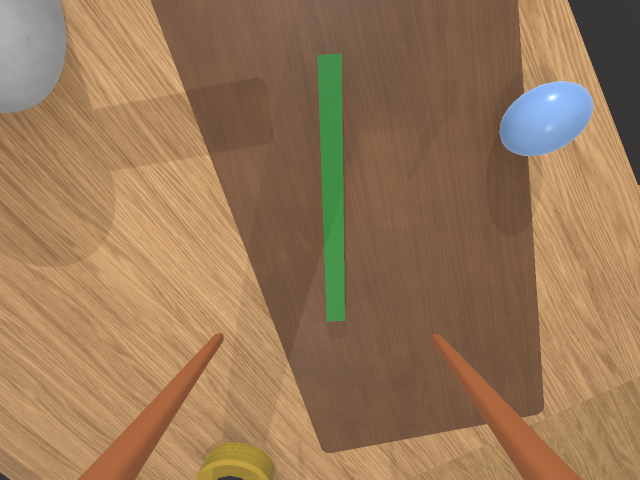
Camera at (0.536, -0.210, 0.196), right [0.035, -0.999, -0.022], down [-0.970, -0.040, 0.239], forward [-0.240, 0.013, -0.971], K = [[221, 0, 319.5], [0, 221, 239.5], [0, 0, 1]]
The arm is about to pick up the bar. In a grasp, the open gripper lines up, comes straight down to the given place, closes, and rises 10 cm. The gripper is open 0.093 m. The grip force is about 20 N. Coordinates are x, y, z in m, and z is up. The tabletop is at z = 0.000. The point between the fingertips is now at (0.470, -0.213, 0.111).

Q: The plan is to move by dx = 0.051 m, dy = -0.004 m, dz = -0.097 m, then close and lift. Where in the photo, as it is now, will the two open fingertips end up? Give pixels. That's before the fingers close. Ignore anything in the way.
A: (276, 205) and (390, 204)

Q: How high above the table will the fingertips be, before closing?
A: 0.014 m

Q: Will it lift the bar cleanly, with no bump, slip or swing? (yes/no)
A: yes
